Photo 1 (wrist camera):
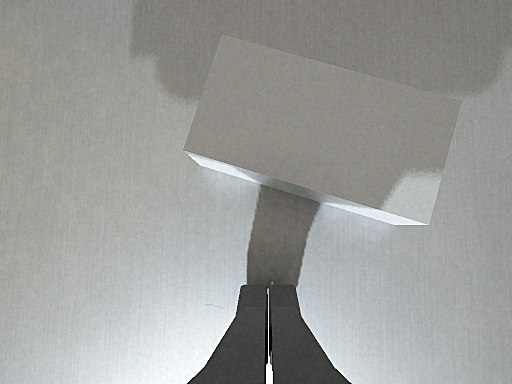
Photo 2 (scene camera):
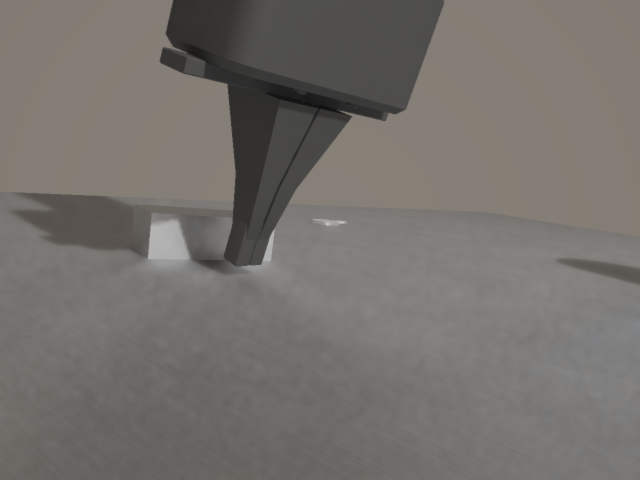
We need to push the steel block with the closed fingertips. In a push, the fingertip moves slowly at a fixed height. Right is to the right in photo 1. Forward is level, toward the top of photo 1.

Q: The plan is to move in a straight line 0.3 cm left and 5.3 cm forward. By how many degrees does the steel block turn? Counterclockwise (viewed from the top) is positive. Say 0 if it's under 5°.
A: -30

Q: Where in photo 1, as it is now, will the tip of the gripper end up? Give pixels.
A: (258, 134)

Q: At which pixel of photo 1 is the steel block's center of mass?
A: (315, 137)

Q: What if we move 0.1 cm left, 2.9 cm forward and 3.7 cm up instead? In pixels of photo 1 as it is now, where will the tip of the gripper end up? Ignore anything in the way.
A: (263, 195)
